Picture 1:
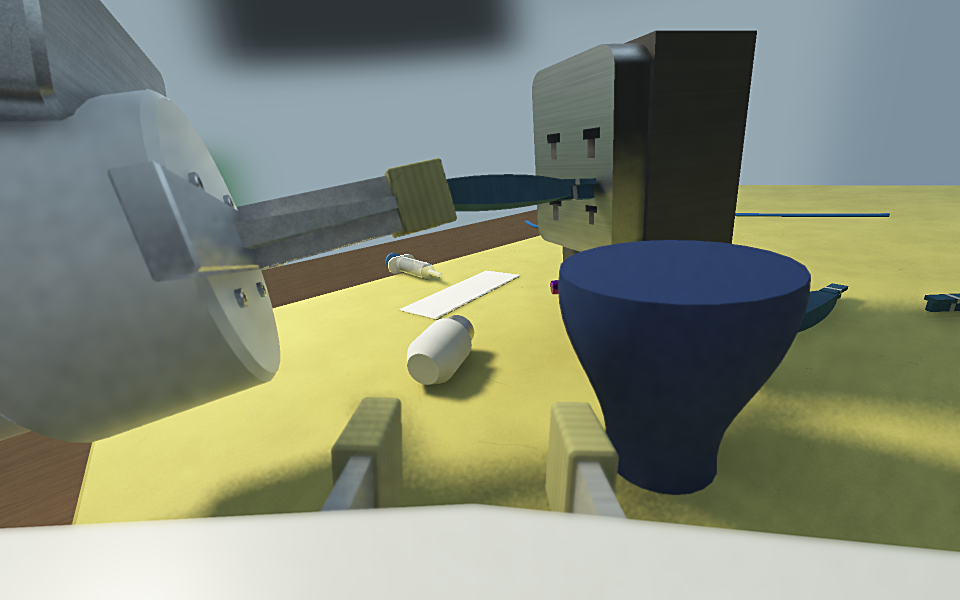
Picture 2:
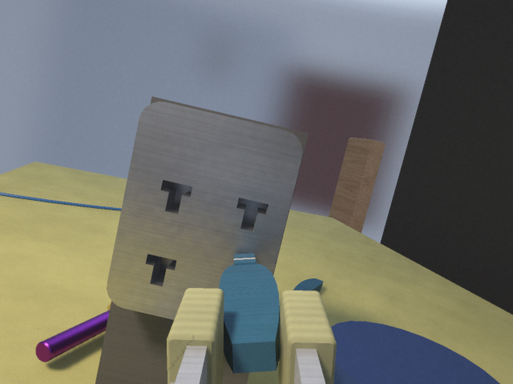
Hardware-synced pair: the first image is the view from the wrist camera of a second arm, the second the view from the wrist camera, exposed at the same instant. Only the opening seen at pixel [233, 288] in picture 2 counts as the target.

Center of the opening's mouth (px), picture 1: x=591, y=215
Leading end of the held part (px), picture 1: x=591, y=189
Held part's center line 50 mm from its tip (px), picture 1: x=472, y=194
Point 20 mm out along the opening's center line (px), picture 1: x=547, y=222
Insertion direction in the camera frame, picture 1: [0.93, -0.21, 0.32]
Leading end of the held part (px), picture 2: x=244, y=263
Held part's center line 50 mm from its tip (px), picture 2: x=249, y=312
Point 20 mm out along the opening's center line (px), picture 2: x=228, y=311
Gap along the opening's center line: 1.2 mm
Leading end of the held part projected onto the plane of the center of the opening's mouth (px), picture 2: x=244, y=262
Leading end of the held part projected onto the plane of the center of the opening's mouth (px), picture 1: x=594, y=189

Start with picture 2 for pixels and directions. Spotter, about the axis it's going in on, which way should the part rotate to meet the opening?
Clockwise

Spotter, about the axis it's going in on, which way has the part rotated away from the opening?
Counterclockwise

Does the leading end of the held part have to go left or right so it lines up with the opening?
Left

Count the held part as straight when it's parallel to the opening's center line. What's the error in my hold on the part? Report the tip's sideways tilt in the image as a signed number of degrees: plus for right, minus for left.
-3°

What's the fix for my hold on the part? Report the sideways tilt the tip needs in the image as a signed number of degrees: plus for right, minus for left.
3°

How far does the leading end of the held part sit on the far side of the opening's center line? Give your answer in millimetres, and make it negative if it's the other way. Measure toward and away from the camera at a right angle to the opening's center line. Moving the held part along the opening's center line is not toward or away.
-10.1

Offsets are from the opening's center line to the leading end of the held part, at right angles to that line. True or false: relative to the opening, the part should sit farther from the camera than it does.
True

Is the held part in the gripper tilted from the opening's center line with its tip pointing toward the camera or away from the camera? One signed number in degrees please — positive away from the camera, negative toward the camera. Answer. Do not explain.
+5

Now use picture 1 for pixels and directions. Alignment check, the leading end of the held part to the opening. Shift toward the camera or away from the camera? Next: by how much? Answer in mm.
Away, 3.4 mm

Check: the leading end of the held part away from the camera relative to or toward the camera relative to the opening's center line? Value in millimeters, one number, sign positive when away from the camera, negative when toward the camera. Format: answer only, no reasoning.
-3.4

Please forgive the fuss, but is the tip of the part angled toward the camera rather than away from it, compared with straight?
No
